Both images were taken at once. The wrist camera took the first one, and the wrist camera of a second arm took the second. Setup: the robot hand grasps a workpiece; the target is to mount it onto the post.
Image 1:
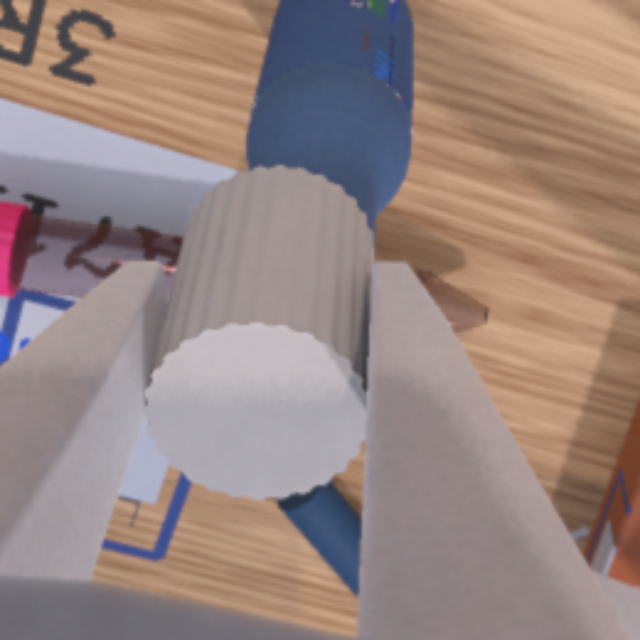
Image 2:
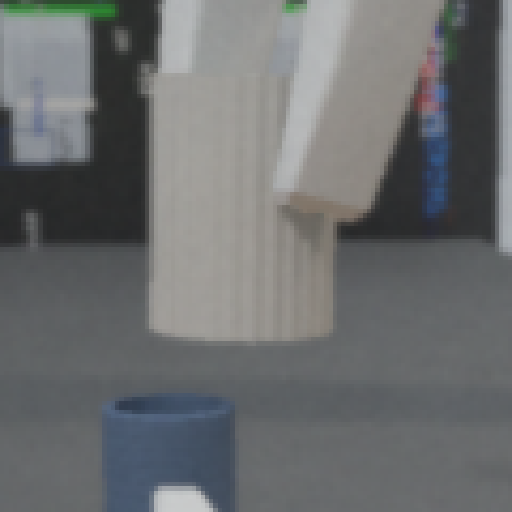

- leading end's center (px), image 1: (280, 247)
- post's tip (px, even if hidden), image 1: (309, 295)
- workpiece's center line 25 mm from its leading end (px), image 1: (258, 413)
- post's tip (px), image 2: (168, 404)
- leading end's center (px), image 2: (240, 327)
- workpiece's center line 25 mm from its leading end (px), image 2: (245, 74)
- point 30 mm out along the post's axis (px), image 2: (162, 89)
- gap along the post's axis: 6 mm
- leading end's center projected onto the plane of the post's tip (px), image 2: (241, 389)
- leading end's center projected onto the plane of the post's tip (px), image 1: (285, 213)
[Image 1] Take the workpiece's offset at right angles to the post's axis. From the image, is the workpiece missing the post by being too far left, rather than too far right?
Yes
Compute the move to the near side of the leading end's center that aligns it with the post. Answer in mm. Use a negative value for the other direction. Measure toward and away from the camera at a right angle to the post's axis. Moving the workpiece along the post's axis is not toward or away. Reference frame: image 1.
-10
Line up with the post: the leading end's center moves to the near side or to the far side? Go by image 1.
far side
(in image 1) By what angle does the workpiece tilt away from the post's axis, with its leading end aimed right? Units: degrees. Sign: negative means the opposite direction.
-1
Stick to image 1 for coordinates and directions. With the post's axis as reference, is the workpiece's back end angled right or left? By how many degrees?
right, 1°
